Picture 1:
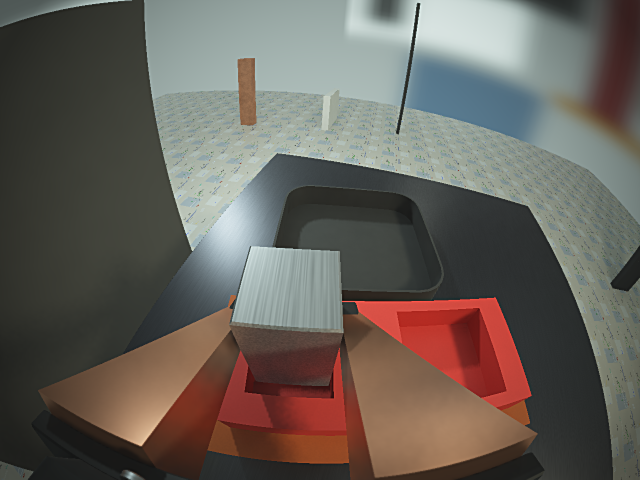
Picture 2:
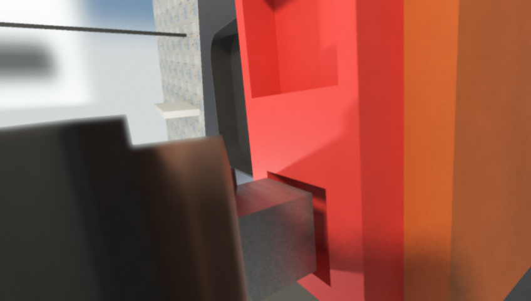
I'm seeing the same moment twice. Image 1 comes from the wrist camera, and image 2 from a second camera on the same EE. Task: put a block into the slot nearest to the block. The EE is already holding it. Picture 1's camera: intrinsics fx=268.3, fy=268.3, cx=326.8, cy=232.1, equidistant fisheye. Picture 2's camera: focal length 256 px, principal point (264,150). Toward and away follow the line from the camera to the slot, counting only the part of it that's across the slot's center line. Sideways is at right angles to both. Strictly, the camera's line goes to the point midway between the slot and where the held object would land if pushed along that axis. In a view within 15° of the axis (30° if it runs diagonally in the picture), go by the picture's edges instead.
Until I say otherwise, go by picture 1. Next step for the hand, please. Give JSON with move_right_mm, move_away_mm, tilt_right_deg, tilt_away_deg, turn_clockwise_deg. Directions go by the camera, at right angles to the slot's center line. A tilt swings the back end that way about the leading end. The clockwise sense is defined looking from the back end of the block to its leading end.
{"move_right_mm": -1.5, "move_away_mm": -1.2, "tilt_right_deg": 0, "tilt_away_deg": 0, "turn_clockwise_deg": 0}
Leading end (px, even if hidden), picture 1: (294,353)
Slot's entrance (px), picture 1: (291,357)
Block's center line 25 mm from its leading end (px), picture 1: (292,327)
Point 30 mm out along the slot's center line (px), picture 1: (287,325)
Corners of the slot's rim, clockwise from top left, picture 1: (256,319), (332,323), (333,398), (244,392)
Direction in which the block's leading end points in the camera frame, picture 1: [-0.07, 0.75, 0.65]
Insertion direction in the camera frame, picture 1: [-0.07, 0.75, 0.65]
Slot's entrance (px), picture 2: (295,222)
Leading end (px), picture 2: (290,218)
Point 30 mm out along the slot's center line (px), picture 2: (228,248)
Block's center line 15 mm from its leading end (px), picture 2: (259,230)
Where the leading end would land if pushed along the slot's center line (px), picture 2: (292,218)
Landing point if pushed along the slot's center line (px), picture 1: (294,354)
